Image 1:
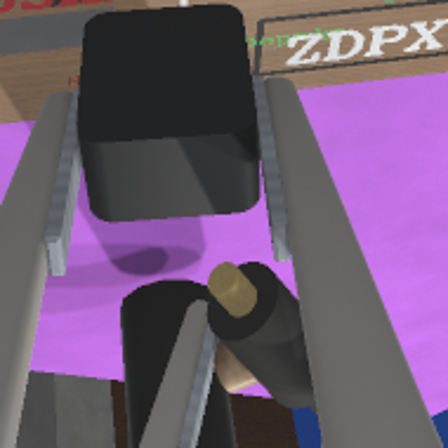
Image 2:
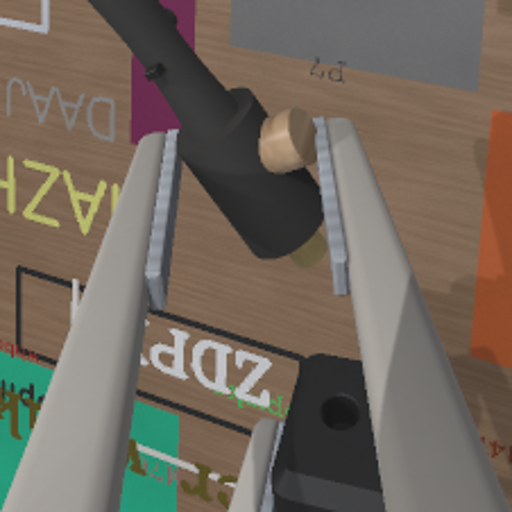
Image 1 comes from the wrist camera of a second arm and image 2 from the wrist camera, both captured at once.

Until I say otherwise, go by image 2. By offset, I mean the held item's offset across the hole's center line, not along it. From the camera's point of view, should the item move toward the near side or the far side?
Toward the near side.

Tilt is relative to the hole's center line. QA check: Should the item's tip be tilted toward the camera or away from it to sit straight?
The tip should be tilted 7° away from the camera.

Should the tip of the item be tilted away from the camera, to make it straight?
Yes

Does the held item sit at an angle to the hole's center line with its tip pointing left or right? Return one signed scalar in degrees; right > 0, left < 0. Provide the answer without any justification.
27

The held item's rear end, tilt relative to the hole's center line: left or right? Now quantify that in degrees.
27° left
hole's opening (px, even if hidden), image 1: x=192, y=150
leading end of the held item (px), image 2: x=311, y=253
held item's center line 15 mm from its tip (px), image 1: x=270, y=332
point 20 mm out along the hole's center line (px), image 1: x=201, y=248
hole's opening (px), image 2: x=340, y=411
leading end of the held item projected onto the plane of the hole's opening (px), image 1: x=211, y=139
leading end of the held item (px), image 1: x=222, y=277
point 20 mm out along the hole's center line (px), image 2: x=331, y=313
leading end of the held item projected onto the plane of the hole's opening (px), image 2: x=325, y=397
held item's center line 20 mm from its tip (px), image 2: x=234, y=148
